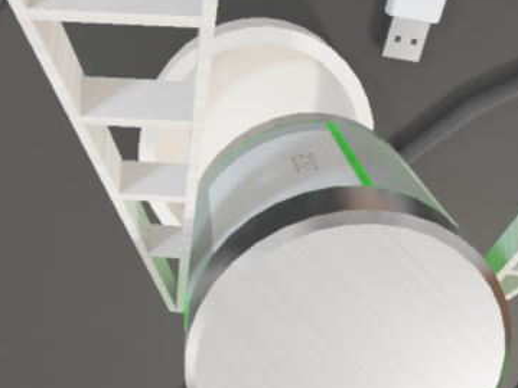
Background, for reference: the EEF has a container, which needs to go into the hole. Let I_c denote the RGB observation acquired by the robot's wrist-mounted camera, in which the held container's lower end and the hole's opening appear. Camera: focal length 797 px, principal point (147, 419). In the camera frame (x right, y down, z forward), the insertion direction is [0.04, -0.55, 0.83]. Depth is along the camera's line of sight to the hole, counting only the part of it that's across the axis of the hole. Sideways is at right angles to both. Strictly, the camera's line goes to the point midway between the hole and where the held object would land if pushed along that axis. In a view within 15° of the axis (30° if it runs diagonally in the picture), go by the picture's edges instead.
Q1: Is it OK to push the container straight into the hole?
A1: Not yet. Move the container 6.2 mm left and 11.9 mm to the near side. Then slide it straight in.
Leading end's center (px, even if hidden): (298, 229)
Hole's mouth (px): (255, 155)
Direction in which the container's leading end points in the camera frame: [0.04, -0.55, 0.83]
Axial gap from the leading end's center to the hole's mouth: 44.5 mm
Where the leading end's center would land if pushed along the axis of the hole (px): (283, 182)
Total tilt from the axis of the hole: 0°
